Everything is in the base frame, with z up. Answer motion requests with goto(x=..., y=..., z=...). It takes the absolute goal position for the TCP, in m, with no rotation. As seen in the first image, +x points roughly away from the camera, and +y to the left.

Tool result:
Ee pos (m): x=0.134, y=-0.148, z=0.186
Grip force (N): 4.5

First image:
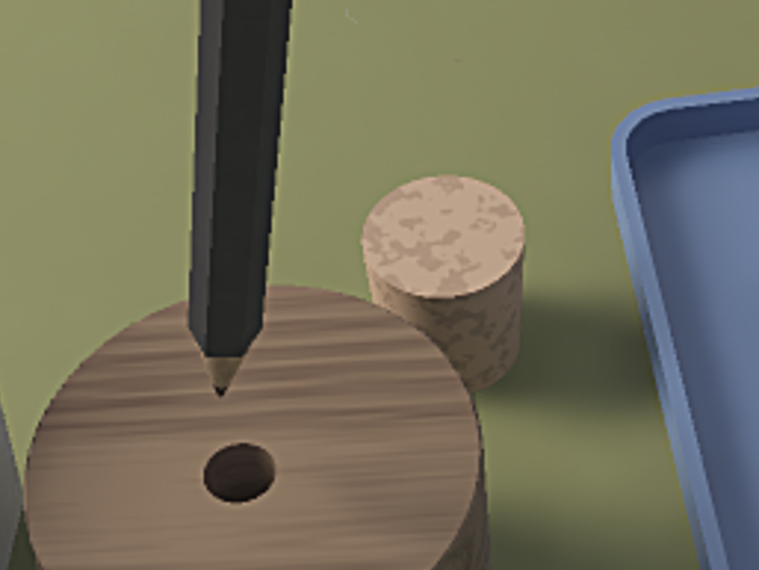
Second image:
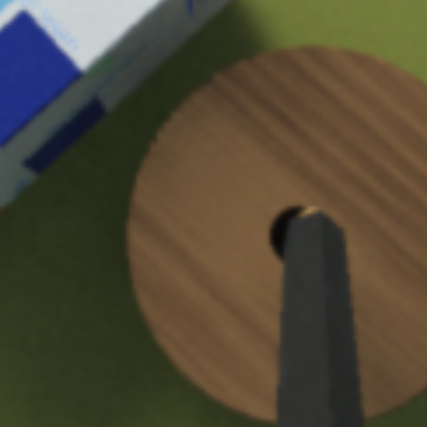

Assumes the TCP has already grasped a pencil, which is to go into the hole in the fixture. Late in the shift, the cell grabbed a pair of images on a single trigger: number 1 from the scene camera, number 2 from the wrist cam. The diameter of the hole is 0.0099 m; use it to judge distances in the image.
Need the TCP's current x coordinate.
0.134 m
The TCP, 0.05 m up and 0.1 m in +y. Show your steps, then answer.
Now at x=0.134, y=-0.148, z=0.186
Move by x=0.000, y=0.100, z=0.050
x: 0.134 + 0.000 = 0.134
y: -0.148 + 0.100 = -0.048
z: 0.186 + 0.050 = 0.236
Answer: goto(x=0.134, y=-0.048, z=0.236)
